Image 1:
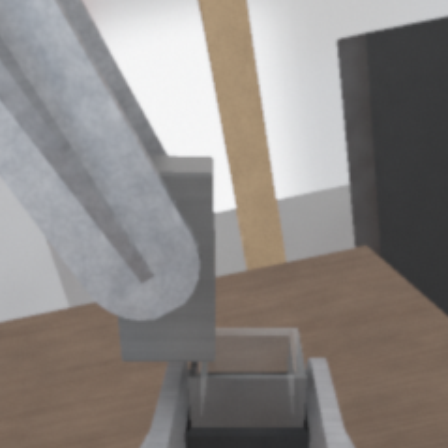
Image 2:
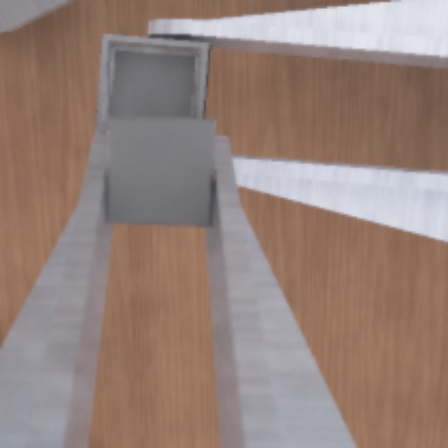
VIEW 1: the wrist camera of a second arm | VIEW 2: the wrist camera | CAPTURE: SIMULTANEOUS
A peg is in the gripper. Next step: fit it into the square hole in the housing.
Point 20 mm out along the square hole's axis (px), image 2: (150, 87)
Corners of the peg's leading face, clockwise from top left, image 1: (135, 326), (212, 326), (212, 361), (125, 361)
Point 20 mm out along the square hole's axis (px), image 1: (247, 273)

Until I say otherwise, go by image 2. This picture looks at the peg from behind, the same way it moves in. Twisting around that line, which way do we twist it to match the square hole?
Clockwise.
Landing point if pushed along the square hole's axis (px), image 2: (161, 163)
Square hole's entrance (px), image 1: (247, 350)

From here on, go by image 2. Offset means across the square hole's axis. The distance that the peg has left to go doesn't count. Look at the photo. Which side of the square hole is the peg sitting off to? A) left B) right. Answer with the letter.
B

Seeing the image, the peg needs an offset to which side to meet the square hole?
The left
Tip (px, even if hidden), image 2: (161, 164)
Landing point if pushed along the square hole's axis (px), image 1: (173, 358)

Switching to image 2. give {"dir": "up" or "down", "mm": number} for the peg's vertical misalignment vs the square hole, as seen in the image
{"dir": "down", "mm": 18.2}

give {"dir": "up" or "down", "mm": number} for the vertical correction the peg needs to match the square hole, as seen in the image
{"dir": "up", "mm": 18.2}
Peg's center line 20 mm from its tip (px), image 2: (160, 167)
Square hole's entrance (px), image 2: (151, 91)
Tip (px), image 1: (171, 343)
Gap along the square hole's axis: 4.1 mm
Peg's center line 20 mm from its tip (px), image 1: (168, 261)
